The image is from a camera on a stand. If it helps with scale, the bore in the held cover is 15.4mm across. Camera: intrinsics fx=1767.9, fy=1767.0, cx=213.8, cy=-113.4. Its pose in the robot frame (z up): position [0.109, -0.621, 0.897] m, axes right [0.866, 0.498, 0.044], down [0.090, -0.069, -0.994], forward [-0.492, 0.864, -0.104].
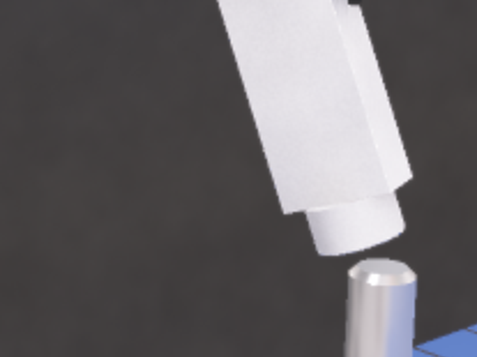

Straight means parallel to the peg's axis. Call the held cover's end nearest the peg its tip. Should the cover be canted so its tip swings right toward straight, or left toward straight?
Left

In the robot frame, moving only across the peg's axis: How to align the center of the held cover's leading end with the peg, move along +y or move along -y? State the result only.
+y

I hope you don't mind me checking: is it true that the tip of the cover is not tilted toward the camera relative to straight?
No

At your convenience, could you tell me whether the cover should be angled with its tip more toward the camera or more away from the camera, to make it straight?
Away

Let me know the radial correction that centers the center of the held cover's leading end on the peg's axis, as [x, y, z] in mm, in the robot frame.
[4.0, 3.1, 0.0]

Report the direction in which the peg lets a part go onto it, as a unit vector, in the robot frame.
[0.00, 0.00, -1.00]

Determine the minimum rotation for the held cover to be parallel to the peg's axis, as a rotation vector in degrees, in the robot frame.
[-4, 20, 0]

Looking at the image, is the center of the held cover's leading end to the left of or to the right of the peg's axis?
Left

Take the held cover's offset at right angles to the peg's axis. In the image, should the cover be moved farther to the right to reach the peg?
Yes

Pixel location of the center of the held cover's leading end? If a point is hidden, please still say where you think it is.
(361, 240)

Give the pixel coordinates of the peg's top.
(383, 266)

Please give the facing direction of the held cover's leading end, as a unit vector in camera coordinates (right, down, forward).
[0.30, 0.96, -0.01]

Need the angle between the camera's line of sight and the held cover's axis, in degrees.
79 degrees

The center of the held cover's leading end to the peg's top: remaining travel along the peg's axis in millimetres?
6 mm

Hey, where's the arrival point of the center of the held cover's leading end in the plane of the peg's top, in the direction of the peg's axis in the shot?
(360, 266)
